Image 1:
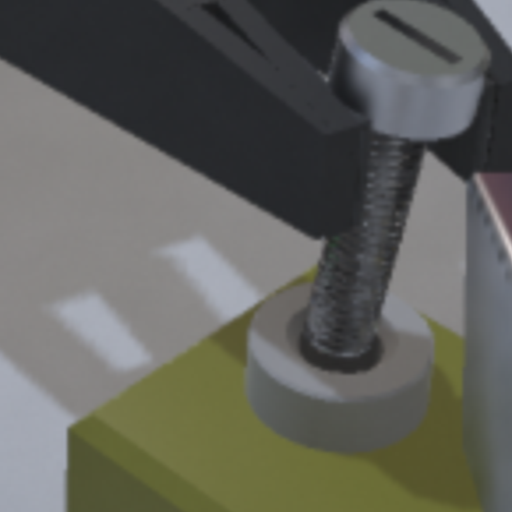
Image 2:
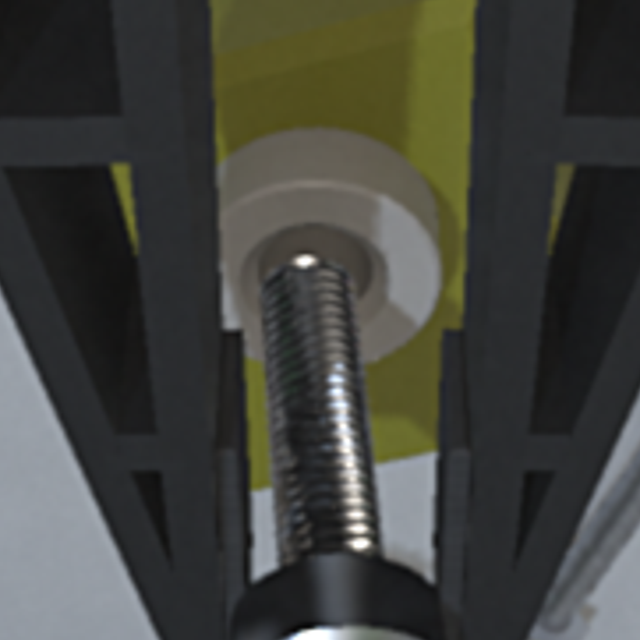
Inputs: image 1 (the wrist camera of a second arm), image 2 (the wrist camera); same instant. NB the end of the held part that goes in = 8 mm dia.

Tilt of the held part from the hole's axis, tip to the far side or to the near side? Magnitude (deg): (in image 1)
Far side, 2 degrees
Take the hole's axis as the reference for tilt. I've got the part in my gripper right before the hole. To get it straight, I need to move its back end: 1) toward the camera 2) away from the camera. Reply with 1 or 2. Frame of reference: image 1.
2
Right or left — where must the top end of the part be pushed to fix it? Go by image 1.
It must be pushed to the left.
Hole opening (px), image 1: (342, 336)
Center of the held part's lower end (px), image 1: (337, 333)
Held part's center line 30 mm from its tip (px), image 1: (396, 111)
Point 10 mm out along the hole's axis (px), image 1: (349, 261)
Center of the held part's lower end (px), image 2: (307, 288)
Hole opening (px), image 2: (315, 282)
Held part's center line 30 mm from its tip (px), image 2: (333, 590)
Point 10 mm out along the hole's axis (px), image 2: (314, 365)
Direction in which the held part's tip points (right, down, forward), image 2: [-0.07, -0.81, 0.58]
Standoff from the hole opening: 0.6 mm
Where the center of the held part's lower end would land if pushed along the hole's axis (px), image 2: (307, 283)
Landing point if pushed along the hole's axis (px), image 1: (337, 338)
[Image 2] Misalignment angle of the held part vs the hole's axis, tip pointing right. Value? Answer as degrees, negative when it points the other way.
-4
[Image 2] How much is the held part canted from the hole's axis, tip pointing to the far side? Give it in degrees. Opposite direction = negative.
-6
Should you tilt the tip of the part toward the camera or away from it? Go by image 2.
away
